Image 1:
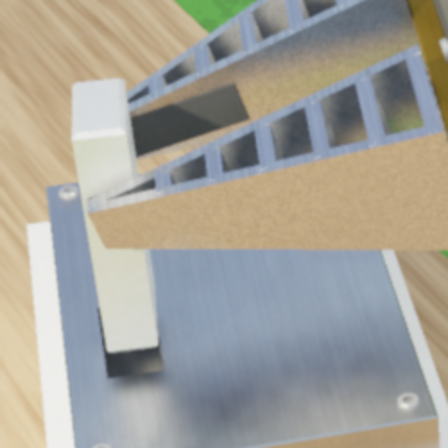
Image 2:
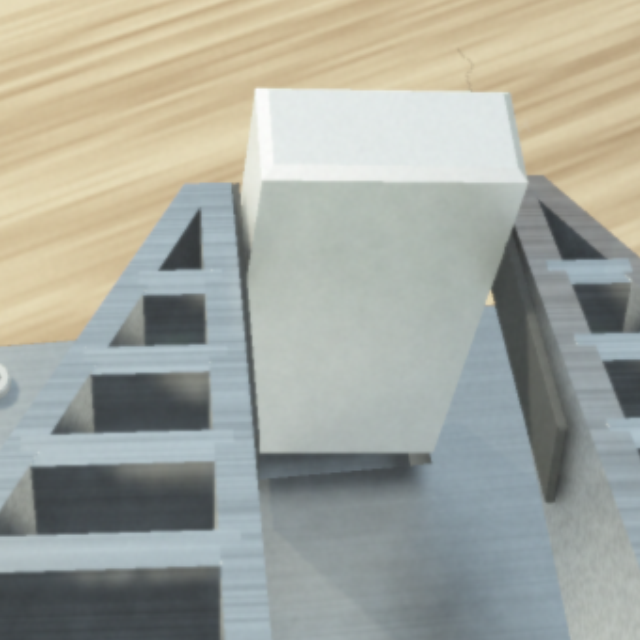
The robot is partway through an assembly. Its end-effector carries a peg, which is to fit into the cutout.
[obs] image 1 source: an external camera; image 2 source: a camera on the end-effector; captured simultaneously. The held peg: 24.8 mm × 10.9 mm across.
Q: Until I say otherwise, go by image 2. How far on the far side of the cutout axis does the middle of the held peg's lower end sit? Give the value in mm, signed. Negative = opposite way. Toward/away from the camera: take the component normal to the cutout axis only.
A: -0.7
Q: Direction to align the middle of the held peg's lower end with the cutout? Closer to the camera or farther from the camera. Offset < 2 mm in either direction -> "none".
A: none
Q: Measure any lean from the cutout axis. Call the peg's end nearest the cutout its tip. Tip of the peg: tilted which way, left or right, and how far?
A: 3° to the left
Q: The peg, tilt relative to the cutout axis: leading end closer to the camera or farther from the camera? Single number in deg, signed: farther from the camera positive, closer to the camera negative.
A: -1
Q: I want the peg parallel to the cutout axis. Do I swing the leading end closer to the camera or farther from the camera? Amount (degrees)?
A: 1 degree farther
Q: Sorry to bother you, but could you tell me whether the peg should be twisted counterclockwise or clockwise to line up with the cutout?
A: Counterclockwise
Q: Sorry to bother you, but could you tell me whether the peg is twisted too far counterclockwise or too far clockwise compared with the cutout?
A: Clockwise
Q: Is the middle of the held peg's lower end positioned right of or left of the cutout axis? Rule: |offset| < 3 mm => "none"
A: none
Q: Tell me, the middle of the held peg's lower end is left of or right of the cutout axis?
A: Right
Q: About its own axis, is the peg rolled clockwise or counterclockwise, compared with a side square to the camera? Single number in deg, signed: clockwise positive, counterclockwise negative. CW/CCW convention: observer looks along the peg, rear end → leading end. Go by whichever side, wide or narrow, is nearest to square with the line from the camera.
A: -17
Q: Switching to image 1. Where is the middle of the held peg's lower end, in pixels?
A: (132, 321)
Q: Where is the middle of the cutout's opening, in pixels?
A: (130, 338)
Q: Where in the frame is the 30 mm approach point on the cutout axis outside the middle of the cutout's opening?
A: (114, 229)
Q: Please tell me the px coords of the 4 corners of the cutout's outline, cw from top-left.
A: (97, 308), (153, 299), (165, 369), (107, 378)
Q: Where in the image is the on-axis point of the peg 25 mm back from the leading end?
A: (117, 226)
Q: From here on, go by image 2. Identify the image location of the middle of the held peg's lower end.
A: (322, 415)
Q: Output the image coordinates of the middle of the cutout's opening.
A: (313, 425)
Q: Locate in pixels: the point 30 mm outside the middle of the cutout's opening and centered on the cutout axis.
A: (329, 292)
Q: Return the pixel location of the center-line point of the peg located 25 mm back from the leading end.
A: (349, 300)
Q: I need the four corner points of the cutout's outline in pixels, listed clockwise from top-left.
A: (199, 388), (413, 369), (432, 463), (209, 483)
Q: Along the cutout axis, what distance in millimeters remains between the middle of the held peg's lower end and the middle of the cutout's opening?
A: 4.2 mm
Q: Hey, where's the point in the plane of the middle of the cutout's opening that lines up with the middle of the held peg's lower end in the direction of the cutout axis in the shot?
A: (320, 431)
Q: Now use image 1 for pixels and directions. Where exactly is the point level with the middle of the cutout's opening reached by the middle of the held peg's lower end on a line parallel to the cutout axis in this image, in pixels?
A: (134, 335)
